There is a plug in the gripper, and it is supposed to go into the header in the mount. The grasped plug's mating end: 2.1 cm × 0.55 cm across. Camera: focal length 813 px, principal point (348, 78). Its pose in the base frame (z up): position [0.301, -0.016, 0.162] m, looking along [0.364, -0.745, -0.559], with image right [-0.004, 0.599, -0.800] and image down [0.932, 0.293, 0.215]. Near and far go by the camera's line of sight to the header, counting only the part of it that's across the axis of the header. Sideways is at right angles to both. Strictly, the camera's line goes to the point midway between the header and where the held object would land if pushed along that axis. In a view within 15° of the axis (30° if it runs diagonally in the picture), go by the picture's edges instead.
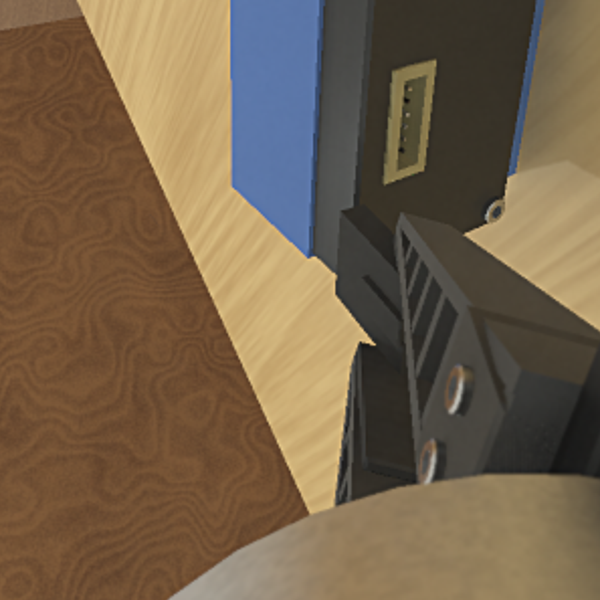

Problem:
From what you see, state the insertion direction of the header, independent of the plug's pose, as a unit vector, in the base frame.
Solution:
[-0.09, -1.00, 0.00]
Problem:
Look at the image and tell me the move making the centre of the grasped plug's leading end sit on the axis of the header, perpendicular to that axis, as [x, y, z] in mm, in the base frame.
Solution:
[-21.6, 1.9, -18.7]
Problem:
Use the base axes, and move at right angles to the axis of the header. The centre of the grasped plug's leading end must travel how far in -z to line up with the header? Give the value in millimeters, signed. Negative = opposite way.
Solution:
+18.7
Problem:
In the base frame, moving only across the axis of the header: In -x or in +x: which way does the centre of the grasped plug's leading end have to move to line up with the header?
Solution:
-x
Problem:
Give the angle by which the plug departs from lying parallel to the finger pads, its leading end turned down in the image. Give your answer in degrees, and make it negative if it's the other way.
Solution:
-5
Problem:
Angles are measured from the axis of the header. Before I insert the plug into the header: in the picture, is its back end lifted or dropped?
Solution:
Dropped
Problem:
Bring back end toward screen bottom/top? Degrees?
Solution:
Toward screen top, 5°
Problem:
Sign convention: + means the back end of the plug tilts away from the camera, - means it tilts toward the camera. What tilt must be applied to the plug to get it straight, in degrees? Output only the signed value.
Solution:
+5
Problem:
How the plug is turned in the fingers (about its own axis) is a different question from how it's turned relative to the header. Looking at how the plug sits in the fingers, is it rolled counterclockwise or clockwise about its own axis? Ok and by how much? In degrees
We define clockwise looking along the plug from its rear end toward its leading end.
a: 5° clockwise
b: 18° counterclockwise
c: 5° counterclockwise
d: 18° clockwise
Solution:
b
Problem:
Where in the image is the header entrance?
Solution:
(411, 124)
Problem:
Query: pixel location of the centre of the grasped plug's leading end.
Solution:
(348, 249)
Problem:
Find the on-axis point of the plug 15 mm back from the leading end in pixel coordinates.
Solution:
(387, 293)
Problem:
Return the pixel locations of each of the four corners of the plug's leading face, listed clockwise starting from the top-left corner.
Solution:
(339, 209), (363, 203), (356, 285), (334, 293)
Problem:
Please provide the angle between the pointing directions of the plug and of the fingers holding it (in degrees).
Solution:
32
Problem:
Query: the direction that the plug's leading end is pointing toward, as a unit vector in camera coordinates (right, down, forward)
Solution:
[-0.49, -0.40, 0.77]
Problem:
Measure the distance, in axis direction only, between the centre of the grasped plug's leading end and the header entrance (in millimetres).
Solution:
4.9
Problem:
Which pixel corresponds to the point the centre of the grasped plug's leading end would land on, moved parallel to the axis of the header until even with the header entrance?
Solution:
(334, 236)
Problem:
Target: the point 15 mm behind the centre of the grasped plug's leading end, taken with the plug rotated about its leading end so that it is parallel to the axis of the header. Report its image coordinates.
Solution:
(395, 289)
